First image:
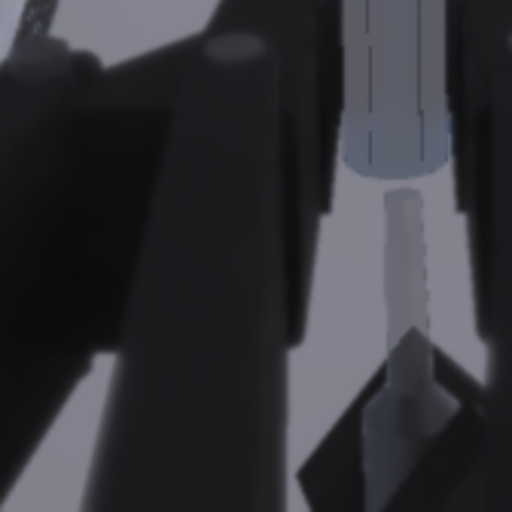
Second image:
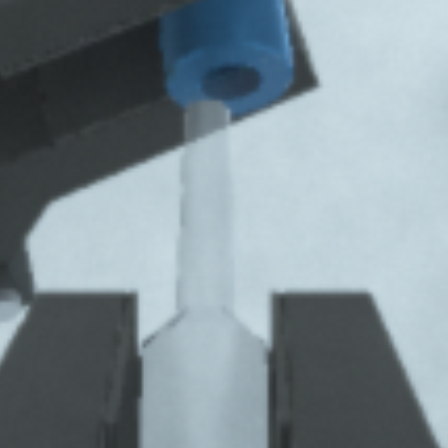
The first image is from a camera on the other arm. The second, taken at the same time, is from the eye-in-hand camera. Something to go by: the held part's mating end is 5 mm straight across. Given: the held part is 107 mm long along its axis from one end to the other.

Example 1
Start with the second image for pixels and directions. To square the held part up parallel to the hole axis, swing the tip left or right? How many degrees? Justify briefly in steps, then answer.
Tip at (207, 111)
30 mm back along its center line: (203, 425)
If it were straight, that would be at (244, 422)
The difference has a component of 41.2 px left
At about 12.48 px/mm, that's 41.2 / 12.48 = 3.3 mm
Its back end leans asin(3.3 / 30) = 6° that way, so its tip points right
So: left, 6°
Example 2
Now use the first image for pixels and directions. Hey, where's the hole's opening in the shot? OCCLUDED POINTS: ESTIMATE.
(396, 159)
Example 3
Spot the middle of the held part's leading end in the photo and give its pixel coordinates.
(402, 193)
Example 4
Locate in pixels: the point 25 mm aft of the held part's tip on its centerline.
(412, 425)
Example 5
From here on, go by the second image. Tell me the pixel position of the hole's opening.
(230, 82)
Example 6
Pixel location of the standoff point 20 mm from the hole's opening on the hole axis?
(255, 276)
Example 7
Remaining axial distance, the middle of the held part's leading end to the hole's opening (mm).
3.0 mm
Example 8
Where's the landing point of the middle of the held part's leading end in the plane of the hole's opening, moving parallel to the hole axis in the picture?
(204, 85)
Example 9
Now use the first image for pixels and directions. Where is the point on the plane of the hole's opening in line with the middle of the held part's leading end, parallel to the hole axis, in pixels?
(402, 167)
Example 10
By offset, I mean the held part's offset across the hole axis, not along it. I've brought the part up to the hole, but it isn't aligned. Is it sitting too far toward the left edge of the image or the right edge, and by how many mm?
The right edge, 0.7 mm
